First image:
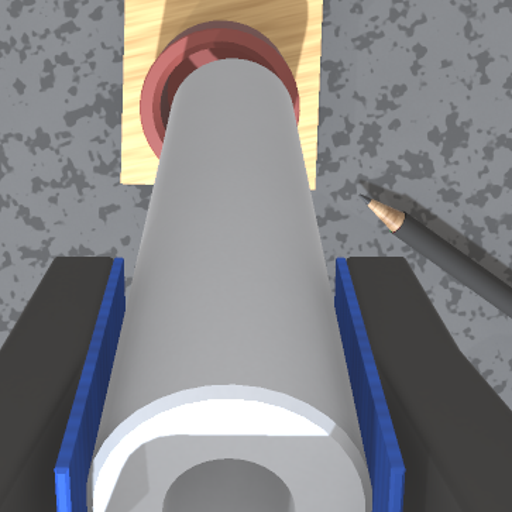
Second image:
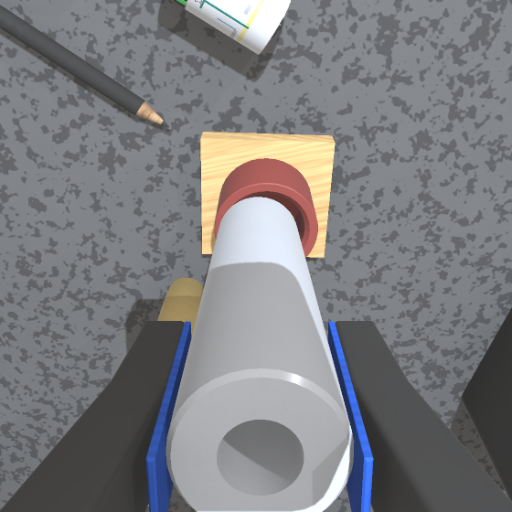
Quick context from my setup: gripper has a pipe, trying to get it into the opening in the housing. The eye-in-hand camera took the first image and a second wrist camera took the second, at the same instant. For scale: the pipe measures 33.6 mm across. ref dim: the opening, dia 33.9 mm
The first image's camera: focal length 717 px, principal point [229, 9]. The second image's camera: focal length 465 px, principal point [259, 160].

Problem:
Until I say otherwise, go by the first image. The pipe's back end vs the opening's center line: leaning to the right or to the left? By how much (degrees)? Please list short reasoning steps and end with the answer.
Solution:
Leading end at [232, 117]
50 mm back along its center line: [231, 213]
If it were straight, that would be at [233, 168]
The difference has a component of 1.7 px to the left
At about 4.9 px/mm, that's 1.7 / 4.9 = 0.3 mm
Its back end leans asin(0.3 / 50) = 0° that way
Final answer: 0°

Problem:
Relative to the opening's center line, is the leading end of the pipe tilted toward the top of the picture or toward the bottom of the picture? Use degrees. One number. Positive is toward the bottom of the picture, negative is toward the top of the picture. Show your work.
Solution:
Leading end at [232, 117]
50 mm back along its center line: [231, 213]
If it were straight, that would be at [233, 168]
The difference has a component of 45.8 px toward the bottom of the picture
At about 4.81 px/mm, that's 45.8 / 4.81 = 9.5 mm
Its back end leans asin(9.5 / 50) = 11° that way, so its leading end points toward the top of the picture
Final answer: -11
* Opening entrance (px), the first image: [219, 108]
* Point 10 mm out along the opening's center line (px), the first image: [219, 115]
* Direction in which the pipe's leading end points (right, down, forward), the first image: [0.01, -0.25, 0.97]
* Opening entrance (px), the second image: [266, 230]
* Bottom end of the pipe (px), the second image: [258, 235]
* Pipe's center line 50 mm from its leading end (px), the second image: [258, 288]
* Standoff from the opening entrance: 6.1 mm
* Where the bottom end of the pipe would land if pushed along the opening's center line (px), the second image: [258, 228]
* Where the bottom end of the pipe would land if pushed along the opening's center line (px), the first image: [232, 112]
